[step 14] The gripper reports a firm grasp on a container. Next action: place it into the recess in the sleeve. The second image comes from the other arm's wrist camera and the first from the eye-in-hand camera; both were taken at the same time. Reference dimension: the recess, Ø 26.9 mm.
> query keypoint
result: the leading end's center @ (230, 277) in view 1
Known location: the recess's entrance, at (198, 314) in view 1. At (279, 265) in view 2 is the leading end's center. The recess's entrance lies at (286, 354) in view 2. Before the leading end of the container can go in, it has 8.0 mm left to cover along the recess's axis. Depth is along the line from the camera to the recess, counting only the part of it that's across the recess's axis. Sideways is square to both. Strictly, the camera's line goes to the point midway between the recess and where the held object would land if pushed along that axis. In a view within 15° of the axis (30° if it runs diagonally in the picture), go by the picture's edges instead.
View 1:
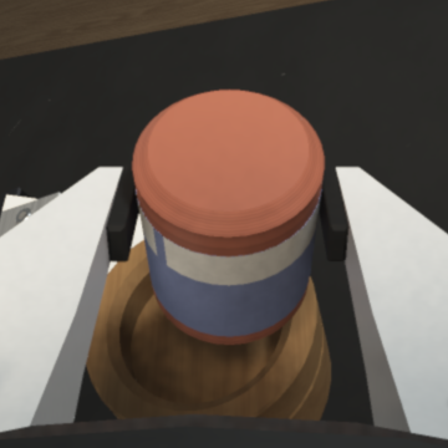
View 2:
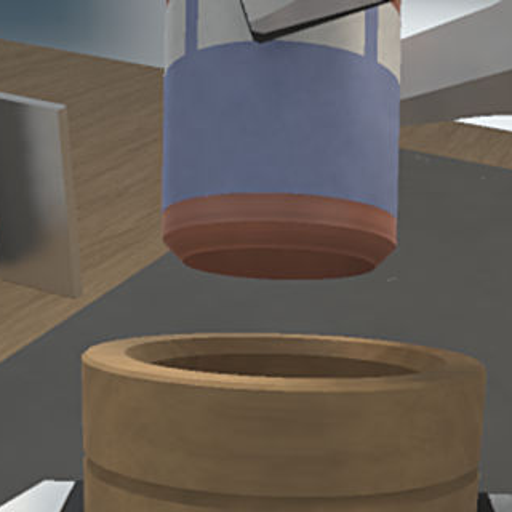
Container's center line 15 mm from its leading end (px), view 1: (229, 218)
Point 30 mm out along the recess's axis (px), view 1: (144, 204)
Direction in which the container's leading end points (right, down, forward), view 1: [-0.02, 0.70, 0.72]
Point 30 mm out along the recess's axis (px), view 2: (296, 16)
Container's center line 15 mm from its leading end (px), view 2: (282, 115)
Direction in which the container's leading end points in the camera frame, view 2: [-0.02, 1.00, 0.02]
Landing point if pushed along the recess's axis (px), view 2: (277, 345)
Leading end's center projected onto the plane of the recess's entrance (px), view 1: (241, 303)
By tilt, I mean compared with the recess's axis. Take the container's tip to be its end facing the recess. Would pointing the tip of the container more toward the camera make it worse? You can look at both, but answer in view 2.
Yes
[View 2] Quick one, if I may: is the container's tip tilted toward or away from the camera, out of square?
Toward
